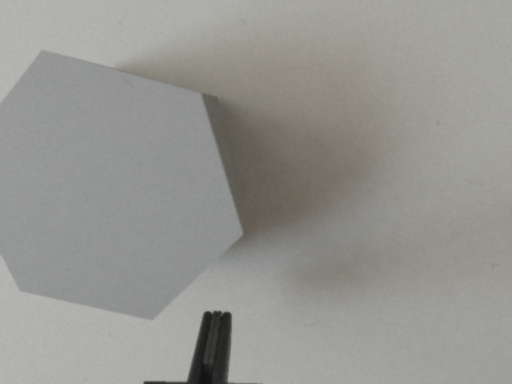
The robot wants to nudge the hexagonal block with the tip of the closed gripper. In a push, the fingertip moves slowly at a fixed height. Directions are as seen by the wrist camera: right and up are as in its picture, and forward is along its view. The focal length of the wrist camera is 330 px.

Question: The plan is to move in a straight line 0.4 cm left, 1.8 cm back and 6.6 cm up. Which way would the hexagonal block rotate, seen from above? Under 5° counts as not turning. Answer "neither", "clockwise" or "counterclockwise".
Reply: counterclockwise
